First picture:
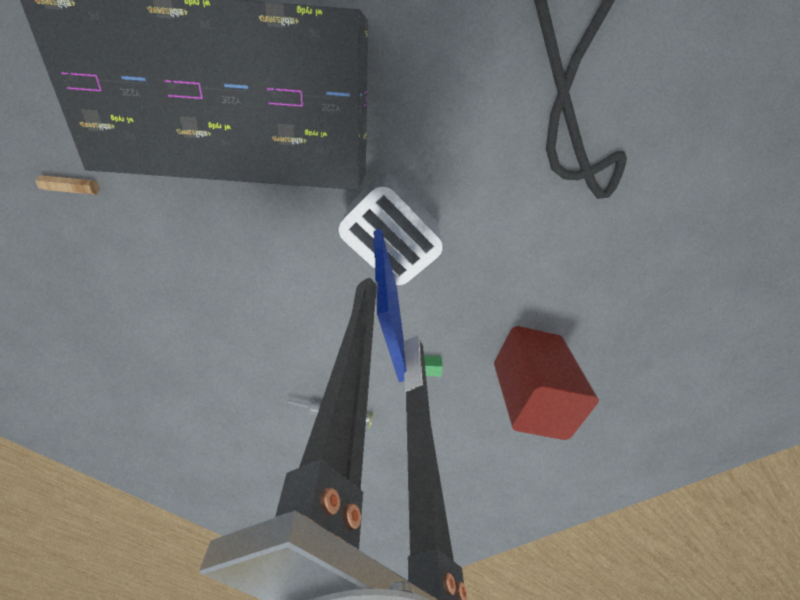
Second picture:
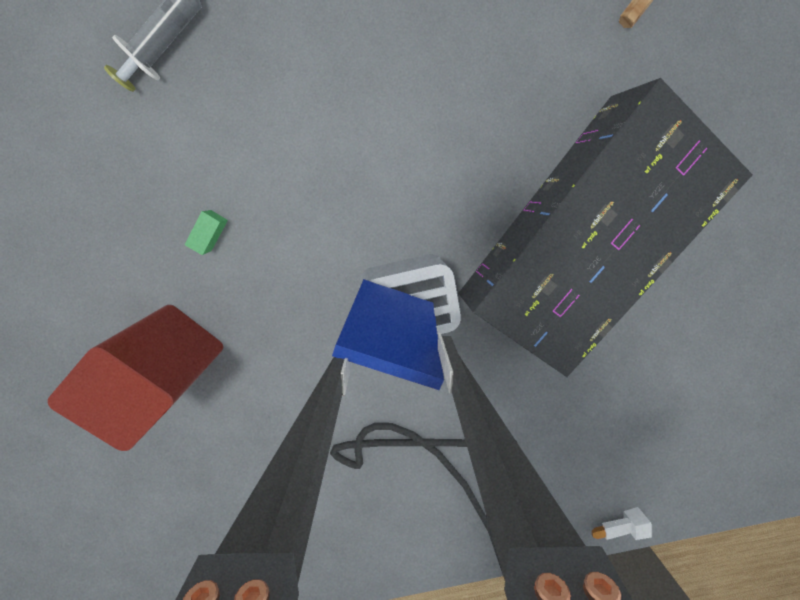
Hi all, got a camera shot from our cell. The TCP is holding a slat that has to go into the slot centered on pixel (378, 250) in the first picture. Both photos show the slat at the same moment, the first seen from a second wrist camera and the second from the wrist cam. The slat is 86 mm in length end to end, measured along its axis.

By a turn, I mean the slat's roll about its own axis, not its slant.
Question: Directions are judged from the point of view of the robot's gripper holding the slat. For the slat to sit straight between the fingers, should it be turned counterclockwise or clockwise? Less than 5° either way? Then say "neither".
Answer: counterclockwise
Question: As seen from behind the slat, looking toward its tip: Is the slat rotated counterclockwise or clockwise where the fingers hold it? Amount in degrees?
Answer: 20° clockwise
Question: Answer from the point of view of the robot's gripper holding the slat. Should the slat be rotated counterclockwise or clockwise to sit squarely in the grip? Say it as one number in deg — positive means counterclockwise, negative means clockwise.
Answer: 20
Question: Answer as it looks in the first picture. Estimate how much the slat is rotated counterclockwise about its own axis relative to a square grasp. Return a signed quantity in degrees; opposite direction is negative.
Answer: -20
